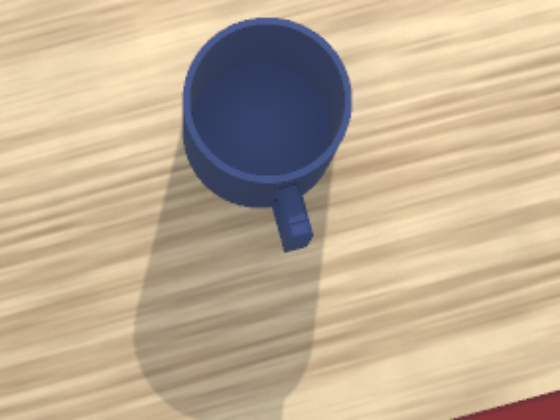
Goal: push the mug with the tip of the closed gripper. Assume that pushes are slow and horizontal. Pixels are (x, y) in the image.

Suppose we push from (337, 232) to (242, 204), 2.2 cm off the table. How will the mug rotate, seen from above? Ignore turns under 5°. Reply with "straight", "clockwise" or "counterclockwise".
clockwise

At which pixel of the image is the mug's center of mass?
(265, 130)

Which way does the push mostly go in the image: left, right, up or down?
left
